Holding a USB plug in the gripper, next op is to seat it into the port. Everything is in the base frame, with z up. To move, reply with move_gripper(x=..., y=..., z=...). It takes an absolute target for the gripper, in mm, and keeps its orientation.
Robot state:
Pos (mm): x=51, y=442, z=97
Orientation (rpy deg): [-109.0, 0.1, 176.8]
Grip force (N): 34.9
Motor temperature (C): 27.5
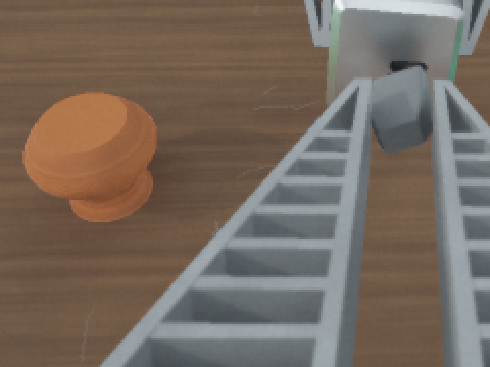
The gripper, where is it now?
x=51, y=442, z=97
